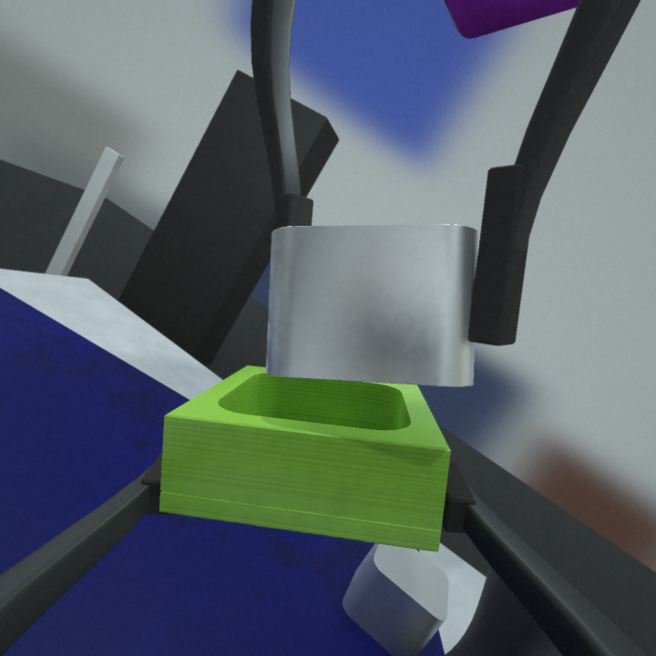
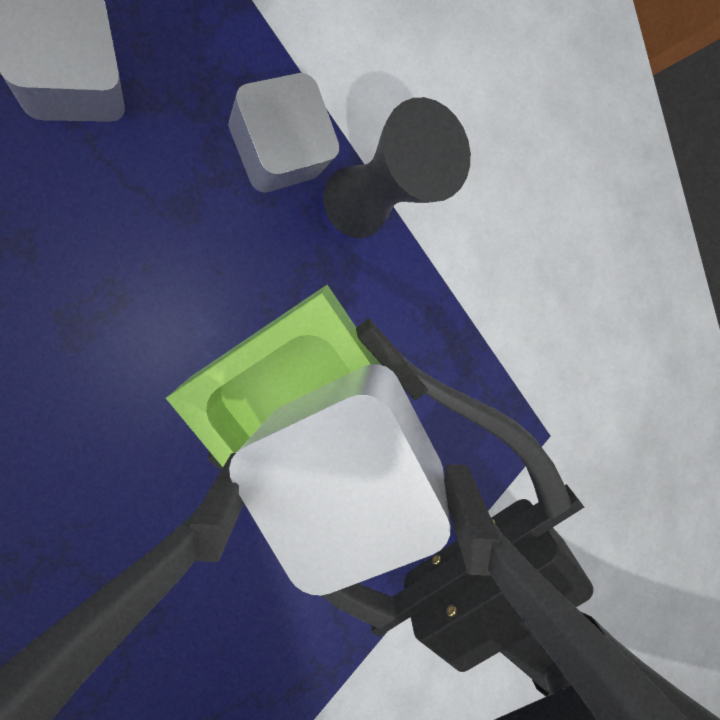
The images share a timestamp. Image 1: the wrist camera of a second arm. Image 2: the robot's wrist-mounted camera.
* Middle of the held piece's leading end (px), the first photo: (371, 373)
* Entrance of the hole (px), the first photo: (320, 395)
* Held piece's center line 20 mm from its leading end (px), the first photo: (374, 296)
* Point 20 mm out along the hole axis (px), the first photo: (326, 329)
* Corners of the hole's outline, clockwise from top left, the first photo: (205, 409), (259, 370), (399, 385), (415, 434)
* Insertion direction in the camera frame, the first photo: [-0.09, 0.99, 0.10]
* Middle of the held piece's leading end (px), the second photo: (354, 449)
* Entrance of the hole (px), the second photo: (298, 423)
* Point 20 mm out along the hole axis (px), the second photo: (289, 450)
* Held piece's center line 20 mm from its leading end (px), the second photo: (345, 478)
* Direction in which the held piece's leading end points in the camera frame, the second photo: [0.12, -0.22, 0.97]
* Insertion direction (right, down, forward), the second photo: [0.00, -0.28, 0.96]
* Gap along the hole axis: 11.2 mm
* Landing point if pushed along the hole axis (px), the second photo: (355, 434)
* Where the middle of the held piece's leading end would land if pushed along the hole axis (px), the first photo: (367, 414)
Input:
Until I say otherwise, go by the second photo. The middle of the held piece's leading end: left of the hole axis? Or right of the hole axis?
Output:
Right
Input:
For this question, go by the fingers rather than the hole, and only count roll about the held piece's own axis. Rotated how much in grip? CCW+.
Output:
+31.0°
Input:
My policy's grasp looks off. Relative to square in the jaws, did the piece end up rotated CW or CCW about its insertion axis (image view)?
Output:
CCW
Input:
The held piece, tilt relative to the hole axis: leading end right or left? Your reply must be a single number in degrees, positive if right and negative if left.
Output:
+7.0
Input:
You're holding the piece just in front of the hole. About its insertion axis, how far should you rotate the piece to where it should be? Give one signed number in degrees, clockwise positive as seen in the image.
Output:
-5.5°
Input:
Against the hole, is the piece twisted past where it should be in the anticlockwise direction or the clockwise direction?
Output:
clockwise
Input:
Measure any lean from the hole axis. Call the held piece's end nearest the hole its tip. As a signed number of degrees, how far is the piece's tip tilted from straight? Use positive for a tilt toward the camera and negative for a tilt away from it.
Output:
-2.2°
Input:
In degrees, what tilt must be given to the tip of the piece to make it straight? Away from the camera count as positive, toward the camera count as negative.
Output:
-2.2°
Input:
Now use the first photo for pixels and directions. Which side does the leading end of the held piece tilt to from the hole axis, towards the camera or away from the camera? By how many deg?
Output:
6.5° towards
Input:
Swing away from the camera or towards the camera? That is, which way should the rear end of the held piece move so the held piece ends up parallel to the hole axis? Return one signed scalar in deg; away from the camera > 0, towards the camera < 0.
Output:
-6.5
